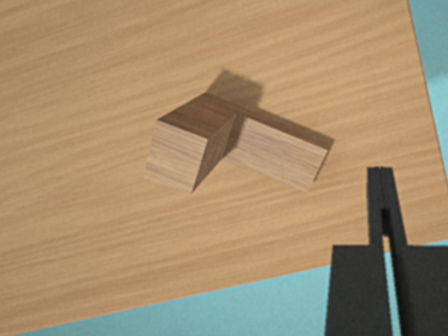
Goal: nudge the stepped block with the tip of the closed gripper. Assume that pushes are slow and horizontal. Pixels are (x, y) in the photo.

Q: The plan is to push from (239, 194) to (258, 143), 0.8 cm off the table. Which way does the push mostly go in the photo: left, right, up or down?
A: up

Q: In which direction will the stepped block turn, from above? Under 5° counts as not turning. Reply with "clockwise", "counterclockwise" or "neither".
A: counterclockwise
